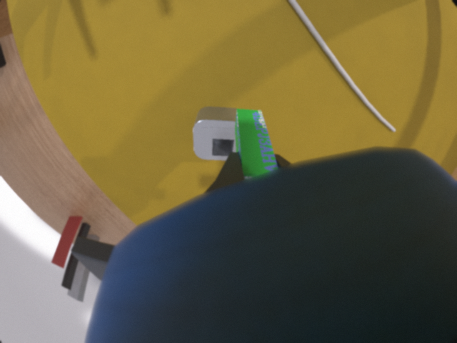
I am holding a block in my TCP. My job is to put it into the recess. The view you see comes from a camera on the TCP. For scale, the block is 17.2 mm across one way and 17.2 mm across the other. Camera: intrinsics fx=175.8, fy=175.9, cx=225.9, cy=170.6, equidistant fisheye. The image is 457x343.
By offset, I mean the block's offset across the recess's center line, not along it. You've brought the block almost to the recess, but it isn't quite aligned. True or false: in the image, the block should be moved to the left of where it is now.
True
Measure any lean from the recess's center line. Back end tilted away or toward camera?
away
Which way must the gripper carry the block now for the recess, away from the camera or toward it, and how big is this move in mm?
Away from the camera, 33.8 mm.
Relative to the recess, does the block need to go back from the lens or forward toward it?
Back from the lens, 33.8 mm.
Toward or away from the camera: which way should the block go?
Away from the camera
